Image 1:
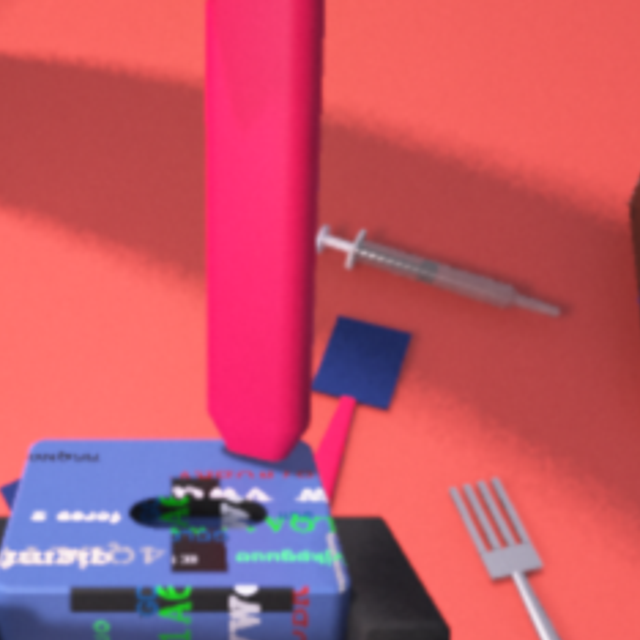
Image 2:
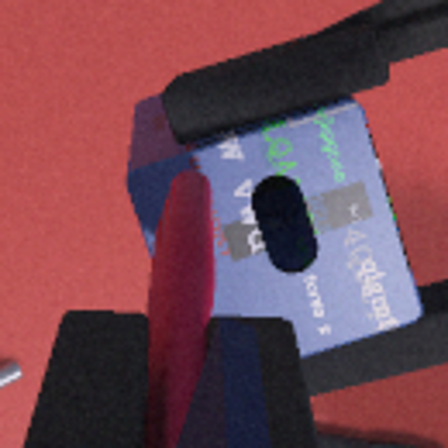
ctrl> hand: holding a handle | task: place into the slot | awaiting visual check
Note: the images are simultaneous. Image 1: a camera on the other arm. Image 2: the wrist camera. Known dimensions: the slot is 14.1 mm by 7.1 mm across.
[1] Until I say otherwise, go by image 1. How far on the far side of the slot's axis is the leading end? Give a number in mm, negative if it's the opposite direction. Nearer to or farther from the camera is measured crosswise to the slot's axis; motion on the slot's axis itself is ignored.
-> 12.7
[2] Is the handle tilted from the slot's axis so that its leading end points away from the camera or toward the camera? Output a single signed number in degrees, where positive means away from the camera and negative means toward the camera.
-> -1.9
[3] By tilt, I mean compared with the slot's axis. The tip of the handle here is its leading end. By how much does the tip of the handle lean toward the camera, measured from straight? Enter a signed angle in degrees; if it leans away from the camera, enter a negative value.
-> 1.9°
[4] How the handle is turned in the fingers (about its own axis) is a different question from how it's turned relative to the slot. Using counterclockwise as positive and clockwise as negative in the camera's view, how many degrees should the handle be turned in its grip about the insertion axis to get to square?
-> +15.3°
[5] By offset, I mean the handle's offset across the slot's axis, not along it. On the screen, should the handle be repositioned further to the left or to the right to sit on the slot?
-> It should be repositioned further to the left.
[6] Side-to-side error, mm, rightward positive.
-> 6.1 mm
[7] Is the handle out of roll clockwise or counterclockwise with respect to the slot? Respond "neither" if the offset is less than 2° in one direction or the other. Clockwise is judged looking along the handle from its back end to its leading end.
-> clockwise
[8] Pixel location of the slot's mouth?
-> [198, 512]
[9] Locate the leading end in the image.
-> [257, 450]
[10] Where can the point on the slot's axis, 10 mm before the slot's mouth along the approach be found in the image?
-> [199, 421]
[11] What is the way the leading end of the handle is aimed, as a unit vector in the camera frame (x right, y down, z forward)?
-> [0.02, 0.92, 0.39]
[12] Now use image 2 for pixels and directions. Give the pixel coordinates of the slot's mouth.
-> [284, 224]
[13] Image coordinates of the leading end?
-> [182, 207]
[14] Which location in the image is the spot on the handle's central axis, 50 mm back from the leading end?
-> [178, 326]
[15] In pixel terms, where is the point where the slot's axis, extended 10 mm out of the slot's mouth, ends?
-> [291, 241]
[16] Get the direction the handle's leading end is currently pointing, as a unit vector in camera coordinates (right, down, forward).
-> [0.02, -0.27, 0.96]
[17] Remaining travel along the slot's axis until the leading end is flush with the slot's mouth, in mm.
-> 1.2 mm
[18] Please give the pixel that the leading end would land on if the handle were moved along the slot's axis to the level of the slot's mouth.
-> [182, 205]
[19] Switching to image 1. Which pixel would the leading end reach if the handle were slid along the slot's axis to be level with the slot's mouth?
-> [257, 460]
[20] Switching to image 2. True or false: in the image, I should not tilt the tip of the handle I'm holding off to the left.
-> False
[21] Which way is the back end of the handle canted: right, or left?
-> It's canted left.
